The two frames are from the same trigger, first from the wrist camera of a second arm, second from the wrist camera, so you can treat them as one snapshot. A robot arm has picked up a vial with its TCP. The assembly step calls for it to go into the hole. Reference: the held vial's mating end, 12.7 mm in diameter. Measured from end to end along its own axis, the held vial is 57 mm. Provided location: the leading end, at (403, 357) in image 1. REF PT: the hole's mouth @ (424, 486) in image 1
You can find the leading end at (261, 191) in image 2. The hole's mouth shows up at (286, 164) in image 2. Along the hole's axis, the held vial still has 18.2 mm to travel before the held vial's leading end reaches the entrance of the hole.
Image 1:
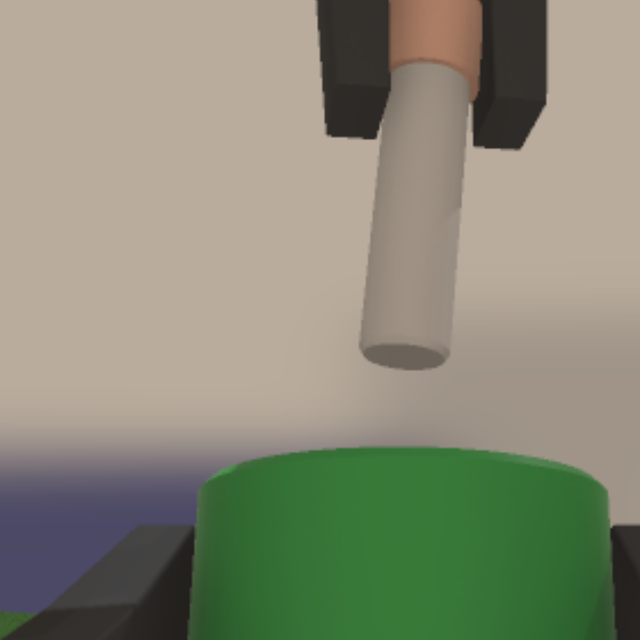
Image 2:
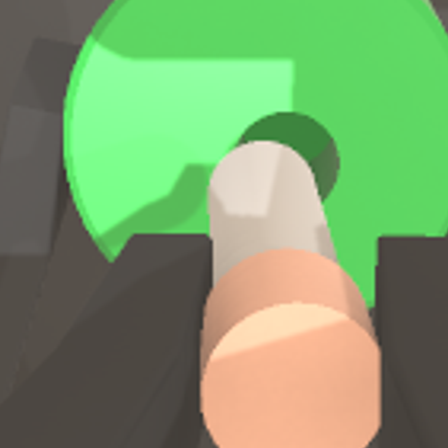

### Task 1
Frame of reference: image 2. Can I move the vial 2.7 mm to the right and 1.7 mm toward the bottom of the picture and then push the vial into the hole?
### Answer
No. Tilt the vial's back end 4° to the left, pivoting on its leading end. Then make that move, and slide it straight in.
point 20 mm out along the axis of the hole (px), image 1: (425, 342)
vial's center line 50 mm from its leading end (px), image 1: (431, 48)
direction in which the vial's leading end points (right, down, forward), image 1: [-0.08, 0.94, -0.33]
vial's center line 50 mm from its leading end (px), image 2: (289, 360)
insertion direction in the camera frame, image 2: [-0.04, -0.15, 0.99]
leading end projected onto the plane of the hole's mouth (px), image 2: (265, 151)
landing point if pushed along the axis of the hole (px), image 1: (402, 487)
